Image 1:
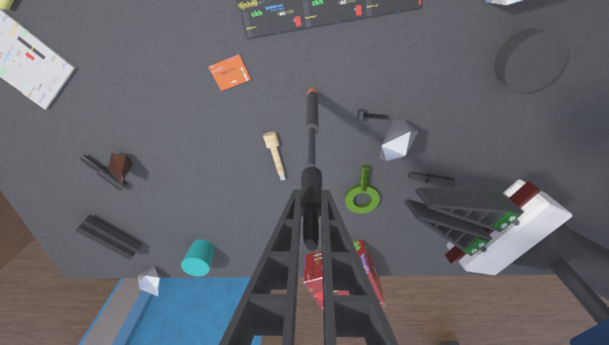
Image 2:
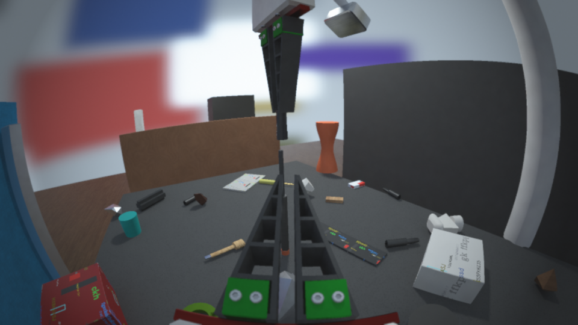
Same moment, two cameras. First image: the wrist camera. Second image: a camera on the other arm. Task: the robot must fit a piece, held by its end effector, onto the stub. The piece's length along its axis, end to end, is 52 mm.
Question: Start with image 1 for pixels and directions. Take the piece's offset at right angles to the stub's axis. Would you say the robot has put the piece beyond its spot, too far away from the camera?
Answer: No
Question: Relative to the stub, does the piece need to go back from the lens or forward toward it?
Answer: Back from the lens, 2.3 mm.
